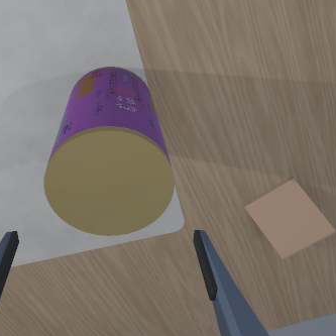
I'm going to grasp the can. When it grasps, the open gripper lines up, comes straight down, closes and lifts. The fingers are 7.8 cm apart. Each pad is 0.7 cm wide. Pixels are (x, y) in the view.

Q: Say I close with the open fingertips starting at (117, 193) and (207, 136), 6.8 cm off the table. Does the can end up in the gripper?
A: No.
